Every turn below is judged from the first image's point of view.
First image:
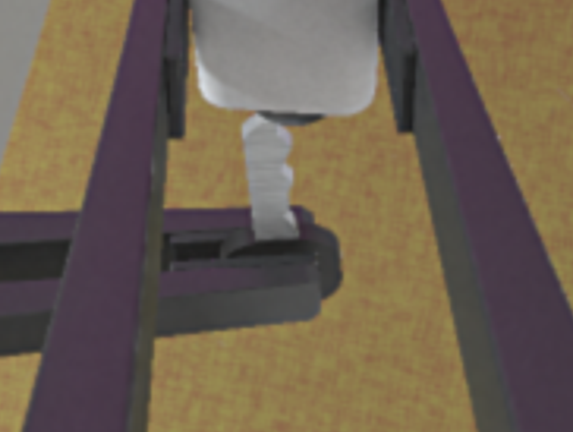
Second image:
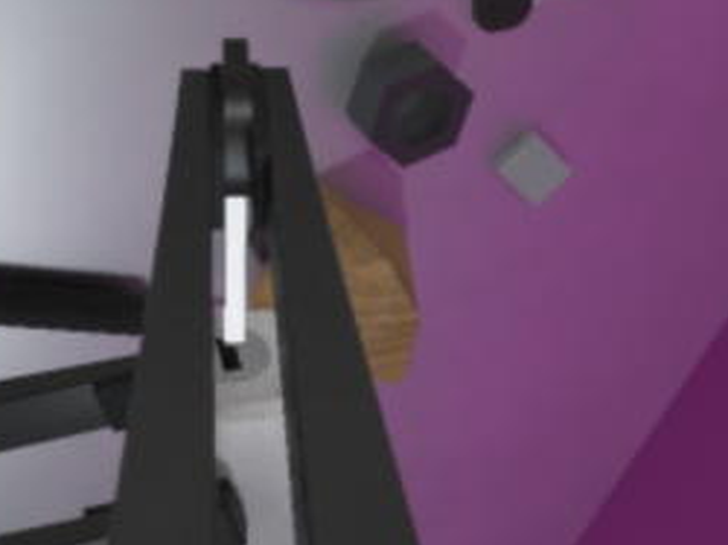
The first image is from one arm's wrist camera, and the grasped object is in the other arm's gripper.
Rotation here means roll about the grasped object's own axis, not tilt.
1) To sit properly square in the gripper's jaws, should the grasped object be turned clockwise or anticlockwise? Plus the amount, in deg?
0.0°
